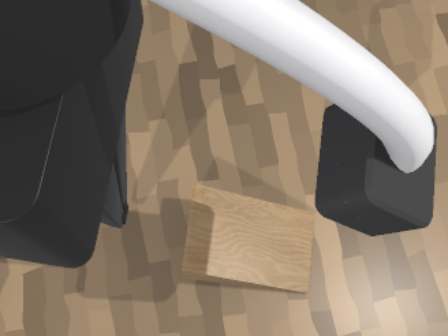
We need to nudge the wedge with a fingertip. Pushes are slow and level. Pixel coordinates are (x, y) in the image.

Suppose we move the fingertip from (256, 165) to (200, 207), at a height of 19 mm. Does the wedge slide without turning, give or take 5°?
No.

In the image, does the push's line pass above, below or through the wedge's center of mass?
Above it

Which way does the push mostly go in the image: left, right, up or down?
left
